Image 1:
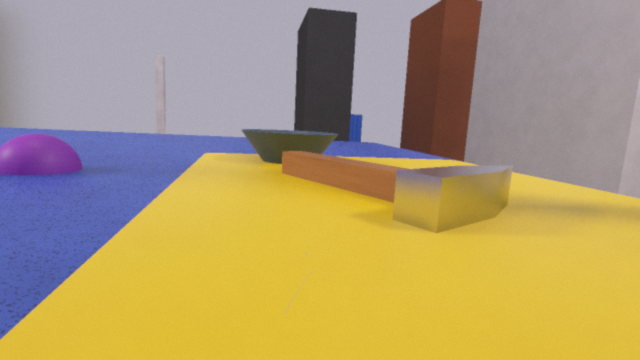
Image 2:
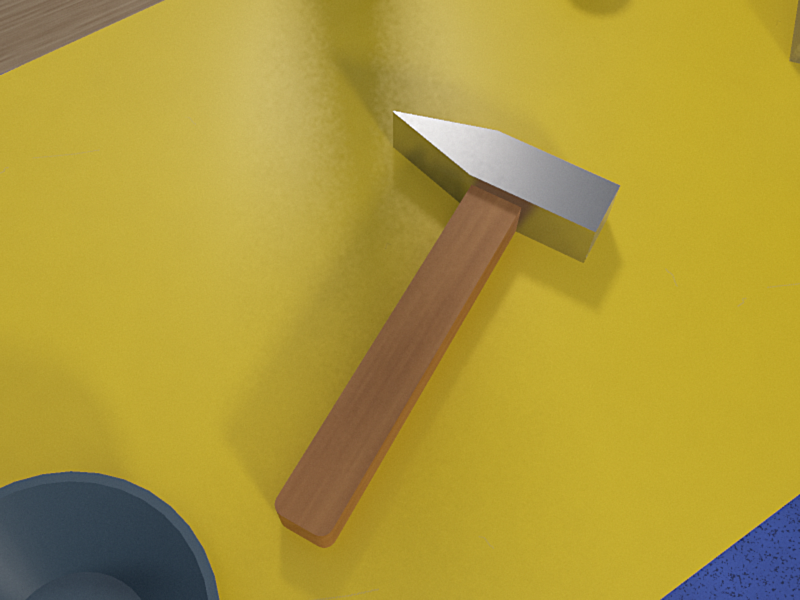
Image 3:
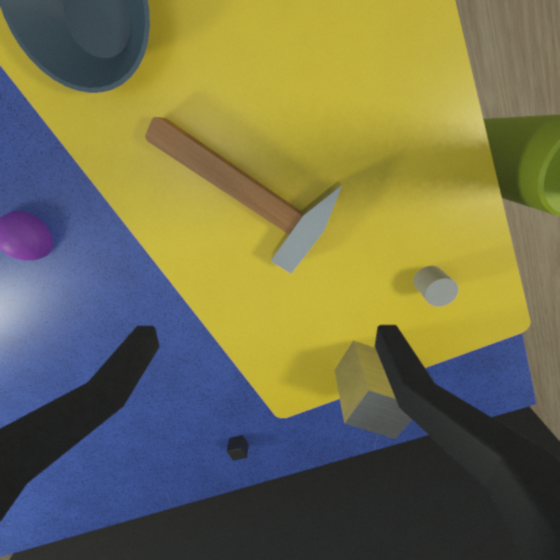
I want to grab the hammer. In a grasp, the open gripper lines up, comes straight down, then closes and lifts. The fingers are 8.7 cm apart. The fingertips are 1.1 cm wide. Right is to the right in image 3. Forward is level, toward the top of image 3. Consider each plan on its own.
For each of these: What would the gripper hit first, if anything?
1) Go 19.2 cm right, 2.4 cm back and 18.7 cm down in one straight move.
Nothing
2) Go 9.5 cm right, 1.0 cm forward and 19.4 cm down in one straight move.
The hammer
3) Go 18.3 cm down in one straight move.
Nothing
